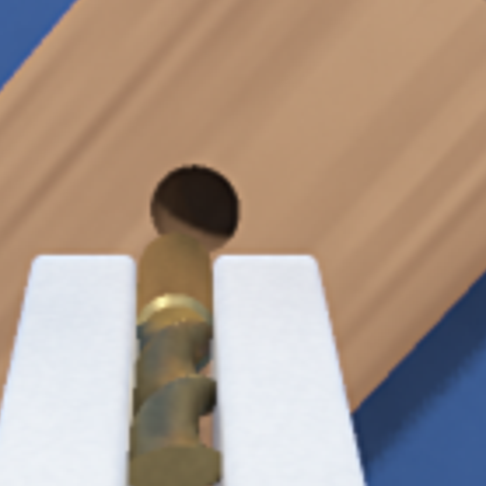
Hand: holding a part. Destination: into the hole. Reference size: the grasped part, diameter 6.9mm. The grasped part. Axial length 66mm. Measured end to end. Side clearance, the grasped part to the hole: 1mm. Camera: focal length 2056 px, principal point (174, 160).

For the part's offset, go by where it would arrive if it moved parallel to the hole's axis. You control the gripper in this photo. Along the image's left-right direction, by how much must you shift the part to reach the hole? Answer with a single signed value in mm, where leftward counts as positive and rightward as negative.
-1 mm

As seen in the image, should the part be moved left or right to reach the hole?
Right

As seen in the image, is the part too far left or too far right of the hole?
Too far left

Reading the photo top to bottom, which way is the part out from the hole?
Toward the bottom

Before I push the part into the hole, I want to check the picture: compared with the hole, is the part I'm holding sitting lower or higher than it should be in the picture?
lower

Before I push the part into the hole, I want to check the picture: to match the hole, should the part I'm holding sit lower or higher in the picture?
higher

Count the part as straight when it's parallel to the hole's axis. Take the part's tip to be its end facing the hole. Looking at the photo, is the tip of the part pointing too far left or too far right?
It's pointing too far left.

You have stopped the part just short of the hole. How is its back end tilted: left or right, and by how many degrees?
Right, 11°
